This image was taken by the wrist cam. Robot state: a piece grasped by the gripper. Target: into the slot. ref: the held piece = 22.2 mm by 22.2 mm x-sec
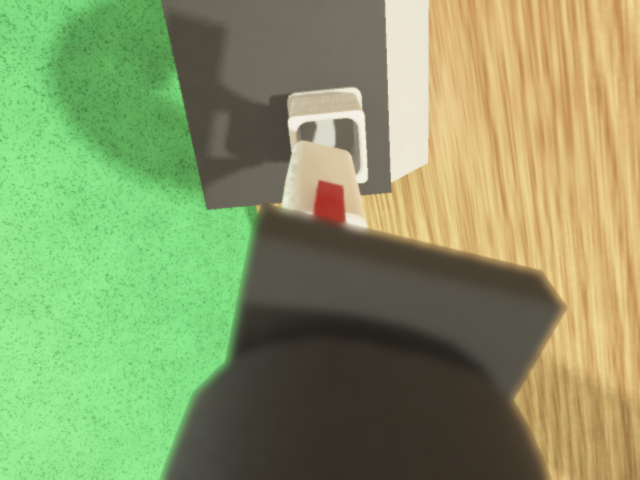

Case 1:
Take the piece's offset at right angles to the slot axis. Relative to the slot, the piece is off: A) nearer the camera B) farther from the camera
B
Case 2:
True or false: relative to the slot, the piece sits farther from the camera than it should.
True
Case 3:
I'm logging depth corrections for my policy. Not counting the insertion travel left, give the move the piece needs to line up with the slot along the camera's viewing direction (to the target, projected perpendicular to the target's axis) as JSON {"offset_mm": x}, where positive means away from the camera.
{"offset_mm": -5}
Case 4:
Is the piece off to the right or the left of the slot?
It's off to the left.
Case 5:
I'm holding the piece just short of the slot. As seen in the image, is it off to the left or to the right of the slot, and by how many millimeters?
To the left, 5 mm
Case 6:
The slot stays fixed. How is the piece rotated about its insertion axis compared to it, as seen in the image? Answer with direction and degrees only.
clockwise 19 degrees
